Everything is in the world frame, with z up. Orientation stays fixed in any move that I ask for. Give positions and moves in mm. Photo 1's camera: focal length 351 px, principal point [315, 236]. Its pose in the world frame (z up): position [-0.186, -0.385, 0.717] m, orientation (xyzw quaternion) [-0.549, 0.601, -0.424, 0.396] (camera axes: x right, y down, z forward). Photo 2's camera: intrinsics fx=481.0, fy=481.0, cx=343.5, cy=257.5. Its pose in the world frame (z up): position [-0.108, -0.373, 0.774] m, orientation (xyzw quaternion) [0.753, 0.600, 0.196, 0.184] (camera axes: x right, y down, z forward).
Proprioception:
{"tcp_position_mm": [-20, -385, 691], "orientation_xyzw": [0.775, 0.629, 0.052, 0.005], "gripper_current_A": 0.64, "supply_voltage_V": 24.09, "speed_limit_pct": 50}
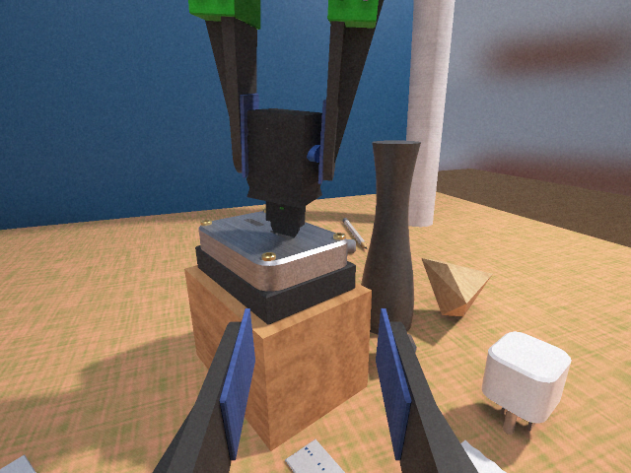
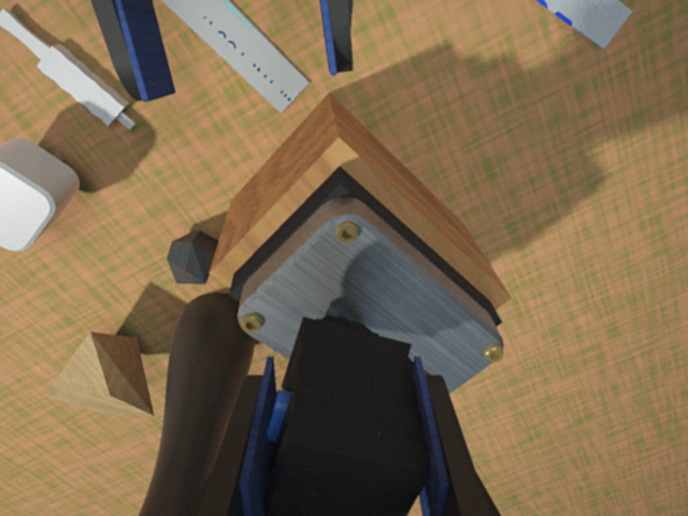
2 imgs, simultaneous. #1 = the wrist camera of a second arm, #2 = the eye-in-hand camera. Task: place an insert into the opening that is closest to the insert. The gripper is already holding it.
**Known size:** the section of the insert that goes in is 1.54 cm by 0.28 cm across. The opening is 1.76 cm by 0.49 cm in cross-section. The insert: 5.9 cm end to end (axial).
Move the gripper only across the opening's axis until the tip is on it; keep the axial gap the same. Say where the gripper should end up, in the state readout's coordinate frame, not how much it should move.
[-18, -384, 691]
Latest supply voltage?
24.09 V
